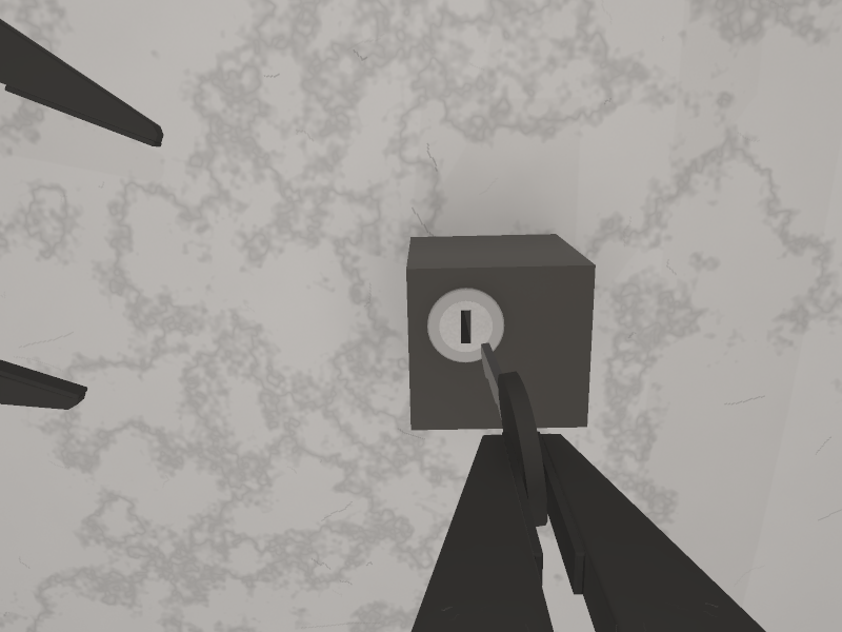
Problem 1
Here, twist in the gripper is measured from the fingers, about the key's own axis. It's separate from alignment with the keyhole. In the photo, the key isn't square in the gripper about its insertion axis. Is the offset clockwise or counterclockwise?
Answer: Counterclockwise

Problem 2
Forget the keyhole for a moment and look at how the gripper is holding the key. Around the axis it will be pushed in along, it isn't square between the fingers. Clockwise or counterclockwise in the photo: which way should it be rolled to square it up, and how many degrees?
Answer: clockwise, 8 degrees

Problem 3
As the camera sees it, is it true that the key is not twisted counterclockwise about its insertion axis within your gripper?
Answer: No

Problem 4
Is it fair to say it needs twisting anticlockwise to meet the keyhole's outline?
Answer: No

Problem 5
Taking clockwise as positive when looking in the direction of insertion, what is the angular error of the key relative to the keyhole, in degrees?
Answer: -8°

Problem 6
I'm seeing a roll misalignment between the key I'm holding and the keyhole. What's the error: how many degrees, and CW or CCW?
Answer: 8° CCW

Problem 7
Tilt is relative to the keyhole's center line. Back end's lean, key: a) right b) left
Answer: a

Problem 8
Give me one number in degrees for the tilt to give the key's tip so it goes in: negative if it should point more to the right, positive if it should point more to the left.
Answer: -2°

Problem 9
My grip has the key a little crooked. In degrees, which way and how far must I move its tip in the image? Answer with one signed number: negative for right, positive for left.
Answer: -2°

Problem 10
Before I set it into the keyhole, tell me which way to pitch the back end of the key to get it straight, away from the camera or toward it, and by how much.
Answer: Toward the camera by 2°

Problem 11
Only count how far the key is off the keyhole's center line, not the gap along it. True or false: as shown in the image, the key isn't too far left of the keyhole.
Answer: True

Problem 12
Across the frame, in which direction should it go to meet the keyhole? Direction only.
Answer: left

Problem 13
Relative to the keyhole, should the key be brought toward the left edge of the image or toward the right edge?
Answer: It should be brought toward the left edge.
